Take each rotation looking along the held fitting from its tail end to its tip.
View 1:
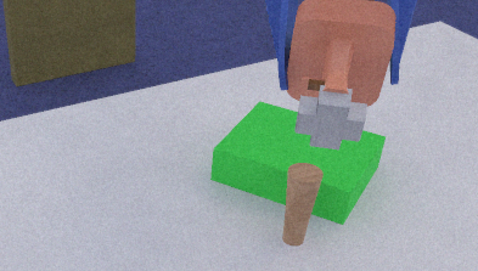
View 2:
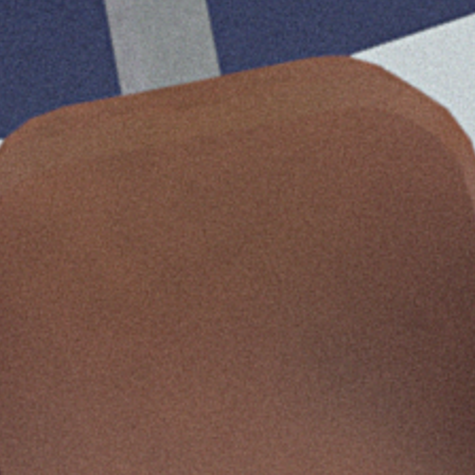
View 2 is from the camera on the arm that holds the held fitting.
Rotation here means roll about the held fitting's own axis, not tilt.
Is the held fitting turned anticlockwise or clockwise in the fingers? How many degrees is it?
11 deg anticlockwise
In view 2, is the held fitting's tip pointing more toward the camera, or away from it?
away
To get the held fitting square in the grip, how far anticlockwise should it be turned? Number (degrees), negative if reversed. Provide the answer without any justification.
-11
